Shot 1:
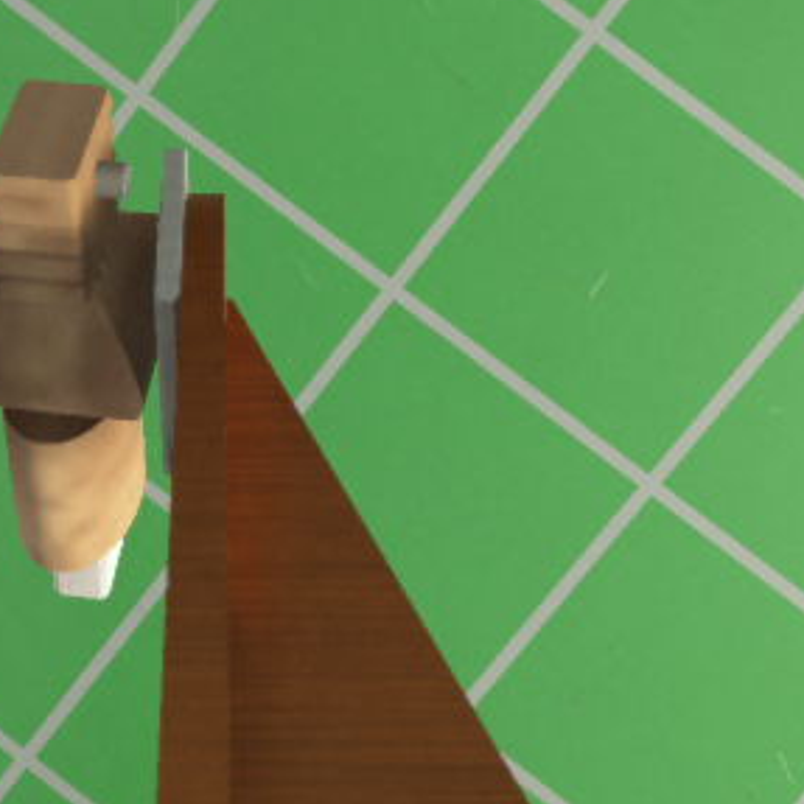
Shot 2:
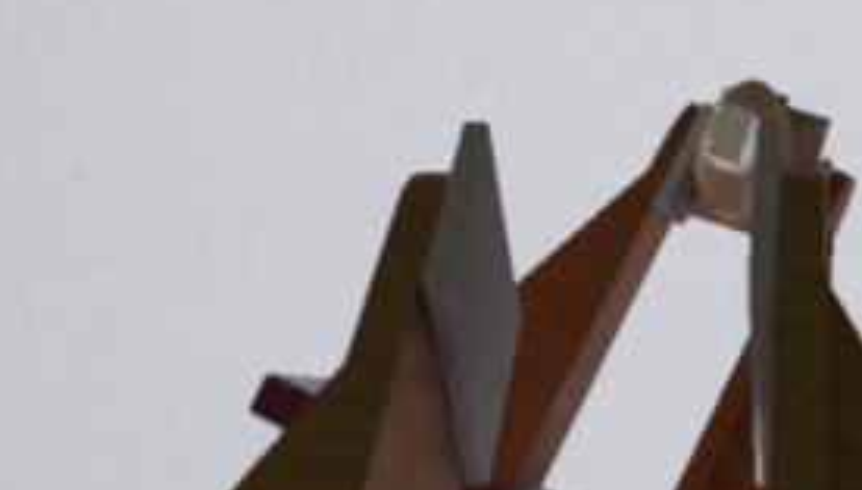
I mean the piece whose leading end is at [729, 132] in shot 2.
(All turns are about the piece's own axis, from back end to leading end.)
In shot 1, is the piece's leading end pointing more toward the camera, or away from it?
Away
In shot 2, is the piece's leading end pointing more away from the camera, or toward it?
Toward
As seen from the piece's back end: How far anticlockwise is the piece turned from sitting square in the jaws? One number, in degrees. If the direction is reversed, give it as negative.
-8
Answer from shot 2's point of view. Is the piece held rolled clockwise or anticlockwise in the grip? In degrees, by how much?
Anticlockwise, 8 deg
